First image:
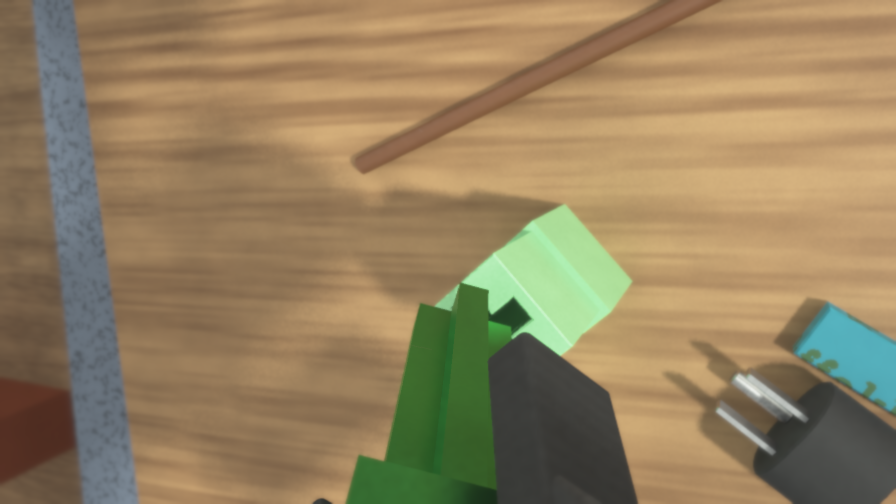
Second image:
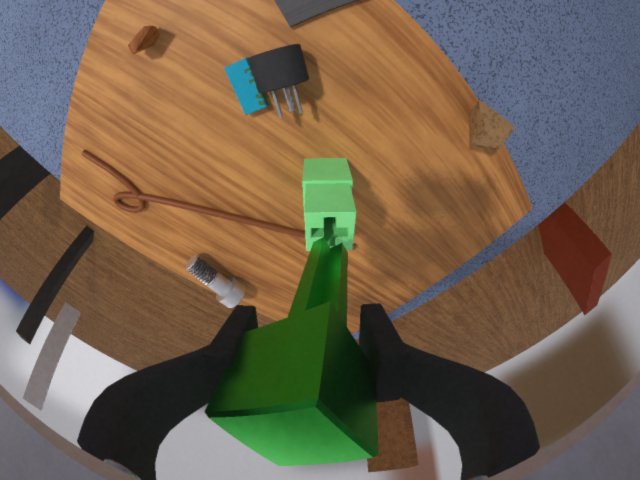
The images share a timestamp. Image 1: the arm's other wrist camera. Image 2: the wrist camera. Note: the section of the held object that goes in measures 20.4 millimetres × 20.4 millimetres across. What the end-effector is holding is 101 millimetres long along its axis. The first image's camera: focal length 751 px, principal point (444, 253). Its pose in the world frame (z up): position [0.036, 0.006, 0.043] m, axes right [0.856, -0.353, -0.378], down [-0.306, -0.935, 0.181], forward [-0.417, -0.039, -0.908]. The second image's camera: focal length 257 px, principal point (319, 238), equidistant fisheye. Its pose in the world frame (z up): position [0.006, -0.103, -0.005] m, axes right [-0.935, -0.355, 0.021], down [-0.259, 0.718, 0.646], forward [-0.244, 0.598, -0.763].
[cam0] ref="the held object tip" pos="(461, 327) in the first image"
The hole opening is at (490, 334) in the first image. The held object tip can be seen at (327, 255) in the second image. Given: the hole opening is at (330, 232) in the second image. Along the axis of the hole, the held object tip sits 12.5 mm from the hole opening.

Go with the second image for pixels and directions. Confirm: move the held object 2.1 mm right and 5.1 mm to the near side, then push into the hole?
No. Swing the held object's back end 5° right and 20° to the far side, pivoting on its tip. Twist it 29° clockwise, as seen from its back end. Then make that move, and slide it straight in.
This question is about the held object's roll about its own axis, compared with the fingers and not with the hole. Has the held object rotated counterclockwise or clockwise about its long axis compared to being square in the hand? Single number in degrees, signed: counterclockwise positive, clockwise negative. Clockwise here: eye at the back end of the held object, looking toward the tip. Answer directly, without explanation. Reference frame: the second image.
28
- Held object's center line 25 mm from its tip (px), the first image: (456, 387)
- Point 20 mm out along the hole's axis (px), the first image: (459, 361)
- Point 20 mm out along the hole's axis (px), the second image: (332, 258)
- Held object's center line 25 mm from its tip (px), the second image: (323, 278)
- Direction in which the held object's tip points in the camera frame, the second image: [0.10, -0.35, 0.93]
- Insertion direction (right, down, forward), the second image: [-0.02, -0.65, 0.76]
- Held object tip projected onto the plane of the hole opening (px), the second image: (326, 240)
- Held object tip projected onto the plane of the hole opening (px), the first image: (480, 312)
